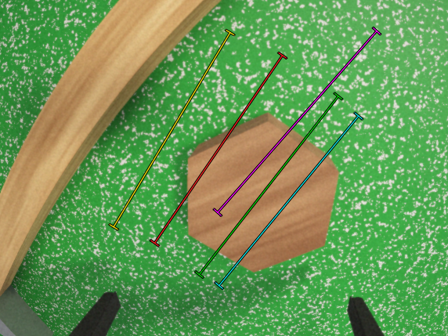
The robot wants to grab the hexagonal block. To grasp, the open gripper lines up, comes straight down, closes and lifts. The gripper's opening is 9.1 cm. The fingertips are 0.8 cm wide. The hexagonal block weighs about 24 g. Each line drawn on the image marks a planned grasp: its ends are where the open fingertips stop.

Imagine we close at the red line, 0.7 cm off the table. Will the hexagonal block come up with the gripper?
No.
